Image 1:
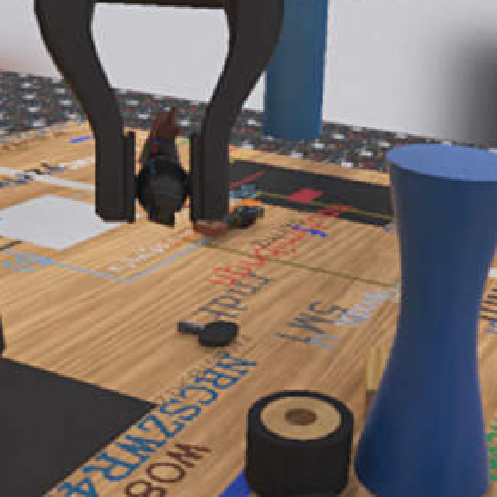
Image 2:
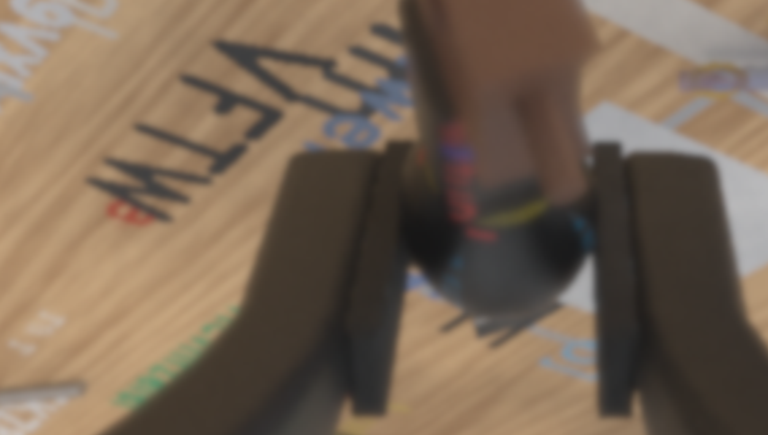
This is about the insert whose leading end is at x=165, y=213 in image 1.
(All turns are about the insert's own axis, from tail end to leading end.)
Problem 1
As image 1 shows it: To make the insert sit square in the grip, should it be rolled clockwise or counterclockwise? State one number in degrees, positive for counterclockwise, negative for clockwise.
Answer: 19.4
